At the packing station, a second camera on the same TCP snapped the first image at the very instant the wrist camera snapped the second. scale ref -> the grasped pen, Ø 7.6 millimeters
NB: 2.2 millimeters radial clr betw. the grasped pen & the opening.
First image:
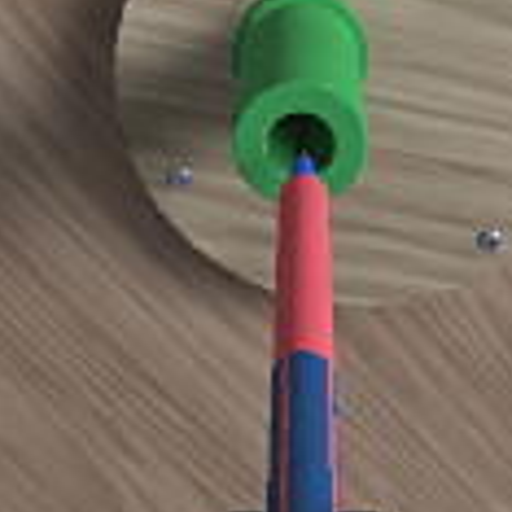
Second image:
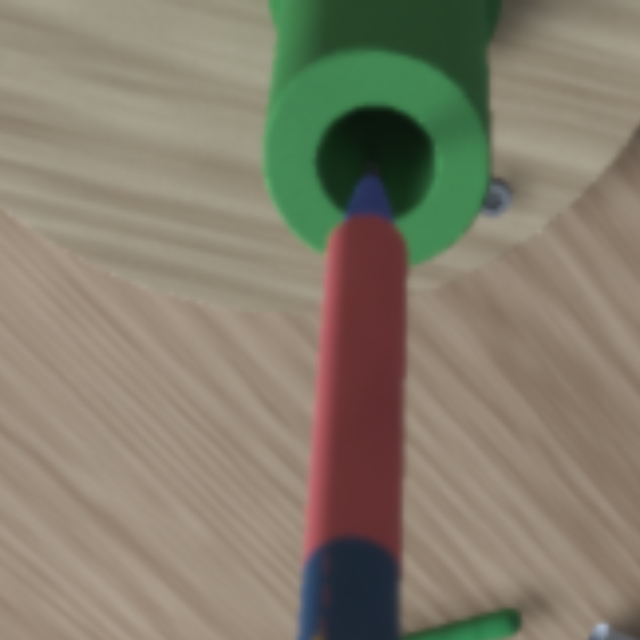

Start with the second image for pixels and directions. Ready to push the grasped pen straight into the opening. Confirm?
Yes. It's lined up and straight, so slide it straight in.
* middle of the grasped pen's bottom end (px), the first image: (303, 151)
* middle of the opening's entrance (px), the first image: (299, 146)
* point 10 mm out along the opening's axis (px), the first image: (299, 171)
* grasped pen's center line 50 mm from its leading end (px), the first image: (303, 306)
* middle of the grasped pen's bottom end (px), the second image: (371, 166)
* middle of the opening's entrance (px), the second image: (377, 165)
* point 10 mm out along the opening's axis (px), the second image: (375, 213)
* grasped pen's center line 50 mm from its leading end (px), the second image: (357, 454)
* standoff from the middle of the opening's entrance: 1.2 mm
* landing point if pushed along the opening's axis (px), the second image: (372, 161)
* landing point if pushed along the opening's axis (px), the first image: (303, 148)

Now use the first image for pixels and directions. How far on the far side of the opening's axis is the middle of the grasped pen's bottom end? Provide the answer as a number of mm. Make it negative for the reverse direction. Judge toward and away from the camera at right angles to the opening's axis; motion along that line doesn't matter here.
0.4
